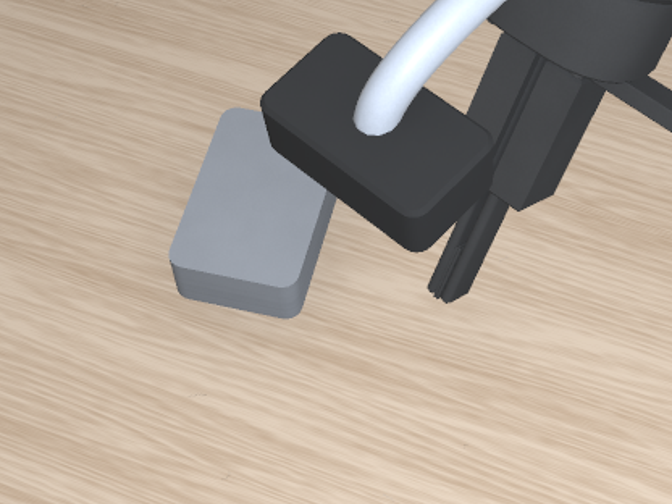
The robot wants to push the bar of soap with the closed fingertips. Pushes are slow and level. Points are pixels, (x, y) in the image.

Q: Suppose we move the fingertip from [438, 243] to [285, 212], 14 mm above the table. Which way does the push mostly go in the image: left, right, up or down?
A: left

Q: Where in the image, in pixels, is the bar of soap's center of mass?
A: [260, 210]

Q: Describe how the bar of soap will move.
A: It slides along with almost no turn.
